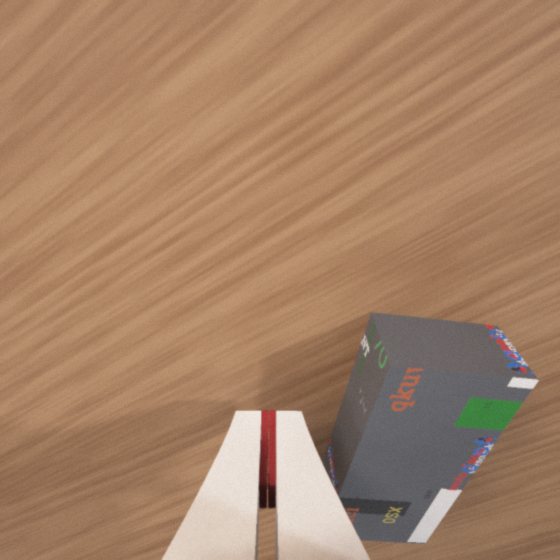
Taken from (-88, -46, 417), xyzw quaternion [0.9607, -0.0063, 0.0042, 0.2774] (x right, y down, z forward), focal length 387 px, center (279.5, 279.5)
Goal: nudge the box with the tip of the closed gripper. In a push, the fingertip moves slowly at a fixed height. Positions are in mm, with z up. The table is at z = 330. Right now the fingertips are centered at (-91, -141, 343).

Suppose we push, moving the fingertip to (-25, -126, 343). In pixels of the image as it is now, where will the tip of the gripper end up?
(510, 381)

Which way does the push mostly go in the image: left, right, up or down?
right

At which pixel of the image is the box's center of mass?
(401, 441)

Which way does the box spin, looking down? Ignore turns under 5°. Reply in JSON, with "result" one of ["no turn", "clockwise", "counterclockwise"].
{"result": "clockwise"}

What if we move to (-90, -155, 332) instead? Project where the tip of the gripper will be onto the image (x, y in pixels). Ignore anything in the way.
(272, 421)

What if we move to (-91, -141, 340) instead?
(268, 412)
